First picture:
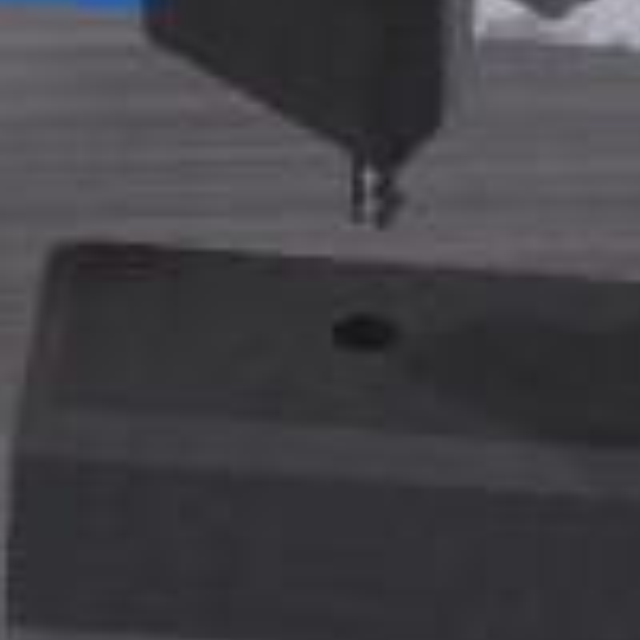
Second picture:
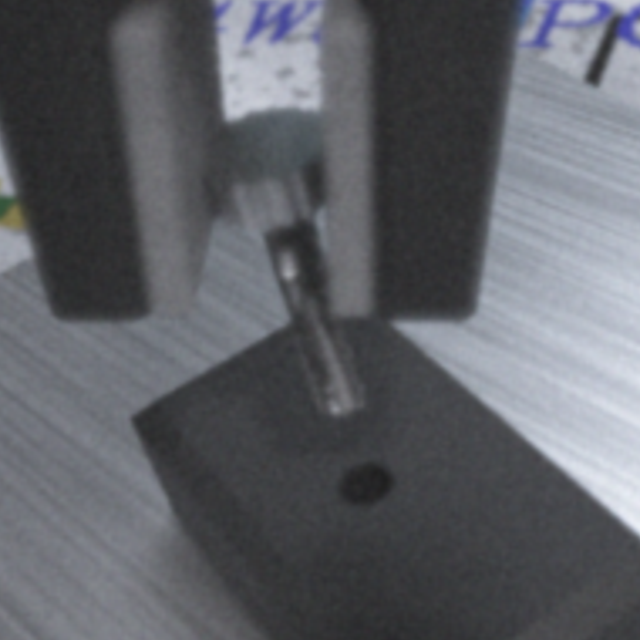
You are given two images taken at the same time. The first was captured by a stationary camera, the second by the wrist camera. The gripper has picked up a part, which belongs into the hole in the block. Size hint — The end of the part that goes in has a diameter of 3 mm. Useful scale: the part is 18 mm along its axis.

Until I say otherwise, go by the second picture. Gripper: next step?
It's lined up and straight, so push it straight in.
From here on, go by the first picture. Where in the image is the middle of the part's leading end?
(375, 216)
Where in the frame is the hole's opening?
(366, 333)
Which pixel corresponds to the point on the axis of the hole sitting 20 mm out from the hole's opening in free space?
(380, 9)
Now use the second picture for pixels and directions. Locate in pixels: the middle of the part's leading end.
(341, 400)
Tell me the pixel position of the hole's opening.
(365, 484)
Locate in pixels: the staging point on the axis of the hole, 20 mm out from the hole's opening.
(291, 240)
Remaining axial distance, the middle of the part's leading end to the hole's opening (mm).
7.4 mm
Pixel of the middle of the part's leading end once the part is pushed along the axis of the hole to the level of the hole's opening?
(366, 481)
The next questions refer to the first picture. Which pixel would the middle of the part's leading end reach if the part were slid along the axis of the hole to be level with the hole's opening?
(370, 335)
